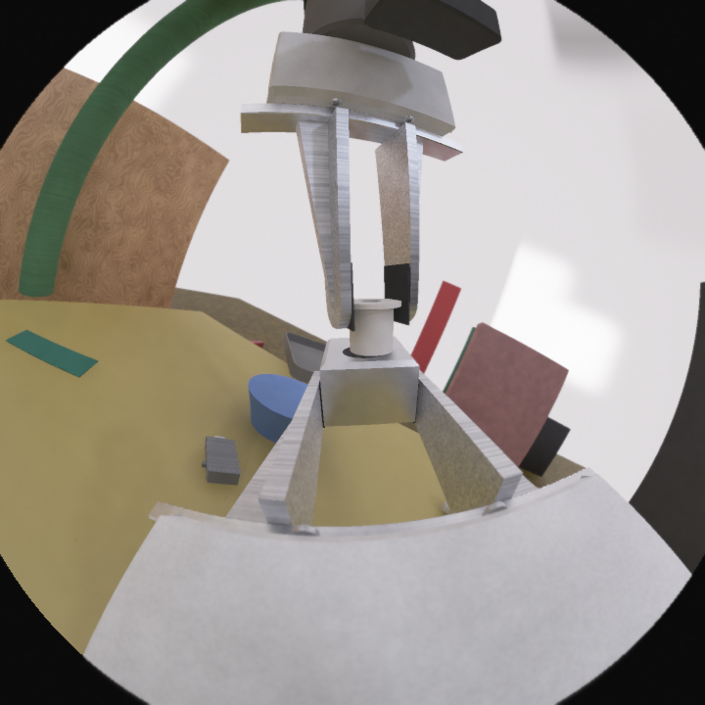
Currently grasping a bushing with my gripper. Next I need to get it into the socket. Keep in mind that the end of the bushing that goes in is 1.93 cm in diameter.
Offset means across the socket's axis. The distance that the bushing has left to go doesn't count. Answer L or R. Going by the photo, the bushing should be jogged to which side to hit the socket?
L

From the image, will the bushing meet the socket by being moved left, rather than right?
Yes
